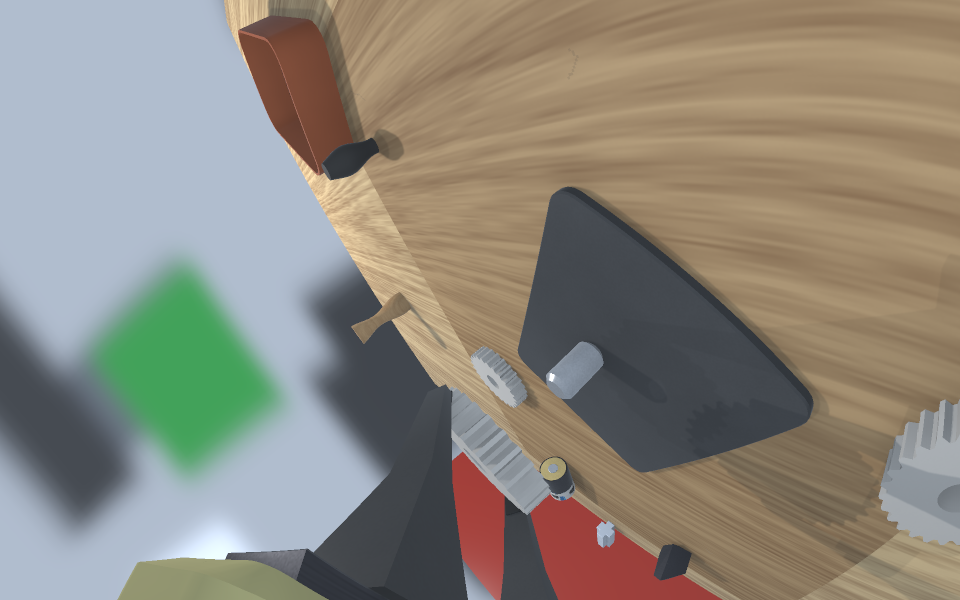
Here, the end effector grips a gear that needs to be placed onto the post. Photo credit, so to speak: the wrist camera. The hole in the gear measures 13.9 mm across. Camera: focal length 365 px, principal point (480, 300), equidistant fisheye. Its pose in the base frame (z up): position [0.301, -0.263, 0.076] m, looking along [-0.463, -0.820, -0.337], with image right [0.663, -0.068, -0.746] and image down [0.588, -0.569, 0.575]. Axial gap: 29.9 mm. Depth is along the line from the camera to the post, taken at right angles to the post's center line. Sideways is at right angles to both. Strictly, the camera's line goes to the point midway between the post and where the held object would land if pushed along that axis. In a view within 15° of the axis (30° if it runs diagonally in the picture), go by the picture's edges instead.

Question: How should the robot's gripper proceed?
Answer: It's lined up and straight, so guide it straight on.
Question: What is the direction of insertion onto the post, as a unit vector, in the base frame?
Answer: [0.00, 0.00, -1.00]
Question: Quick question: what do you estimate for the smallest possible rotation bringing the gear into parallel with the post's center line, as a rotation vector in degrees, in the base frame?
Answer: [0, 0, 0]
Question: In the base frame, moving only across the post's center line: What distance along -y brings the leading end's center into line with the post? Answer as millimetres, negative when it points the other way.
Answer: 0.0
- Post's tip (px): (555, 389)
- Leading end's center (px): (498, 442)
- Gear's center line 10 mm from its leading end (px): (478, 459)
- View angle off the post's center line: 71 degrees
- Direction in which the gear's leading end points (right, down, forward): [0.75, -0.57, 0.34]
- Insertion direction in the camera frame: [0.75, -0.57, 0.34]
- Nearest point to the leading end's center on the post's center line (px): (498, 442)
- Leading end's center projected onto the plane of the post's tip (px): (555, 389)
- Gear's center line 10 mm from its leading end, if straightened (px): (478, 460)
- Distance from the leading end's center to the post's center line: 0.1 mm
